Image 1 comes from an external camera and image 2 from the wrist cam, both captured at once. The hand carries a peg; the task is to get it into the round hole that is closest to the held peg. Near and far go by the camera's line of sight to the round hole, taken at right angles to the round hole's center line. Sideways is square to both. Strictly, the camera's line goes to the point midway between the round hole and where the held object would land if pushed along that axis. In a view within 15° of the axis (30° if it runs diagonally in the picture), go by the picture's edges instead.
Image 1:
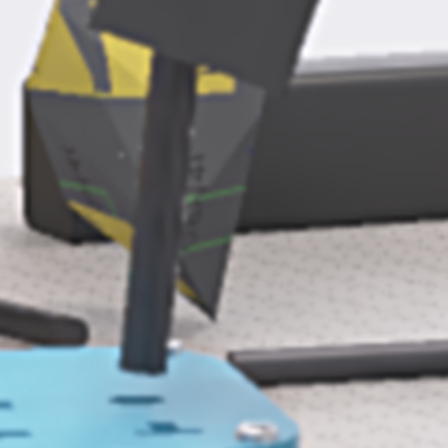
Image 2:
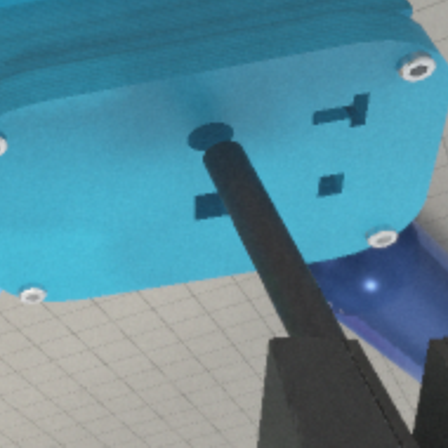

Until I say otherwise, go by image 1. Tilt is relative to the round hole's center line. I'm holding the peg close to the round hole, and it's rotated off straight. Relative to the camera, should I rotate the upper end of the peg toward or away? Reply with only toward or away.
away
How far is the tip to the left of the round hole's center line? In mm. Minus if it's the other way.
-0.6
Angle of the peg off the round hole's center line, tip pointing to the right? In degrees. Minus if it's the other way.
-6
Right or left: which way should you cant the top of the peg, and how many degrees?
Left, 6 degrees
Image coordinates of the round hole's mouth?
[136, 400]
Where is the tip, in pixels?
[142, 370]
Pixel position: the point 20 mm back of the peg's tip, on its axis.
[163, 174]
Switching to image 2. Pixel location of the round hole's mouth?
[210, 136]
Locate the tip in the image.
[222, 155]
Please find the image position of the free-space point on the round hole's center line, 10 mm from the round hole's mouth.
[239, 210]
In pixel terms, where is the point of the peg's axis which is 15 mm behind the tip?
[280, 265]
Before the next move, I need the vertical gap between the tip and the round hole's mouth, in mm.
3.1
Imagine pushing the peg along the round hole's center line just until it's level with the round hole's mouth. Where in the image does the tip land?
[214, 133]
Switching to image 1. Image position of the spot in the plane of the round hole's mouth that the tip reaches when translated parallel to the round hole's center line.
[142, 400]
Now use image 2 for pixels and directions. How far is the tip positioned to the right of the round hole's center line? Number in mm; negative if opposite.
0.6
